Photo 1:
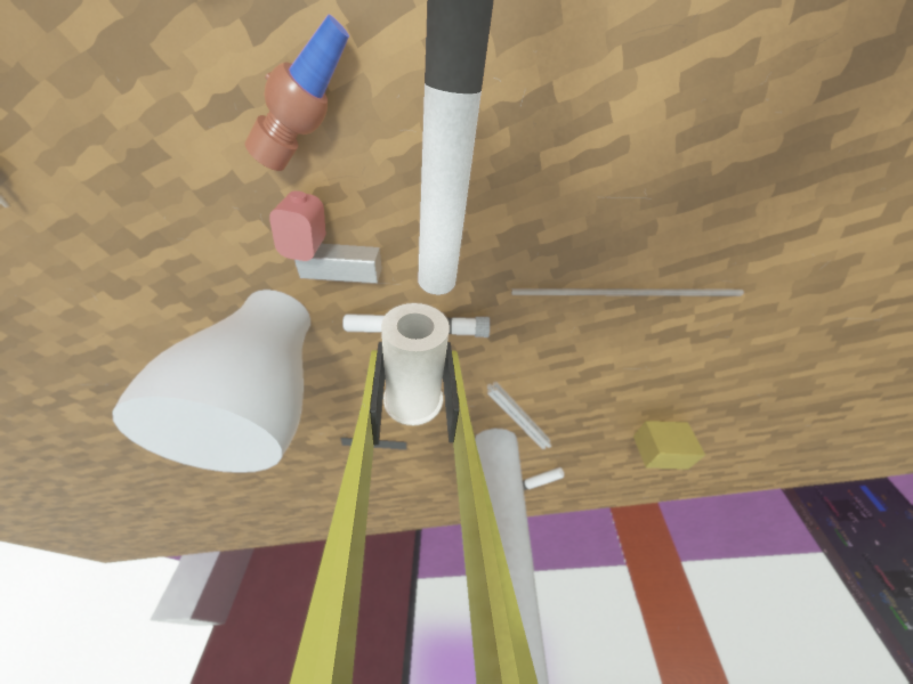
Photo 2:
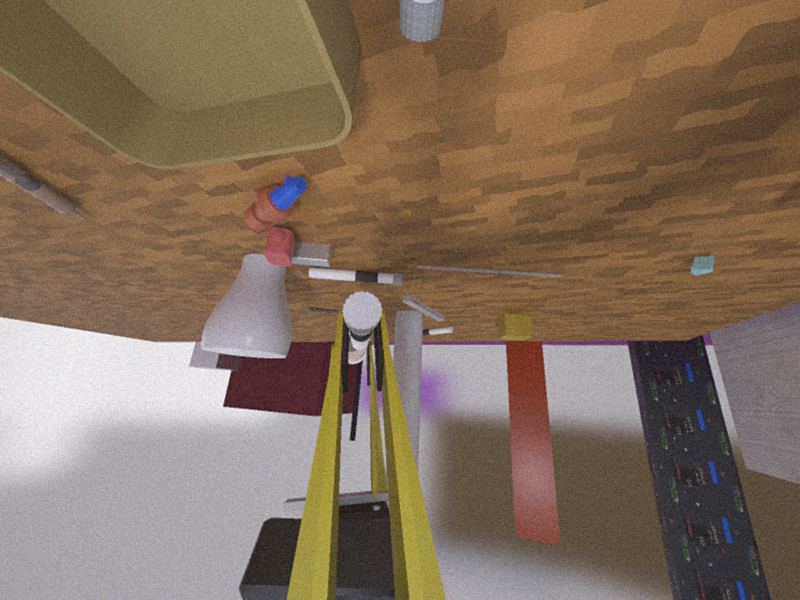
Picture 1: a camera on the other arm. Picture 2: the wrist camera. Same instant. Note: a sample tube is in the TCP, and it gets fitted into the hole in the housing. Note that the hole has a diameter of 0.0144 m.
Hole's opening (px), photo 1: (415, 325)
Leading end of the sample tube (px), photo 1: (436, 283)
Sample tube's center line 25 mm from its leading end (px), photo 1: (442, 213)
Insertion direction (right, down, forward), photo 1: [-0.11, 0.67, 0.73]
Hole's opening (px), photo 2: (351, 343)
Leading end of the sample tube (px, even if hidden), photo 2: (360, 341)
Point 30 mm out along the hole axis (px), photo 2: (350, 338)
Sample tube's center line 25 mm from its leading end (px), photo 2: (360, 337)
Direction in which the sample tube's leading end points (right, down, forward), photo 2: [-0.14, 0.25, 0.96]
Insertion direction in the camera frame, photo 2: [-0.14, 0.25, 0.96]
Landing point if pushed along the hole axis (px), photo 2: (359, 345)
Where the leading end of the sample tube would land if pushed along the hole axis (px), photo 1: (432, 329)
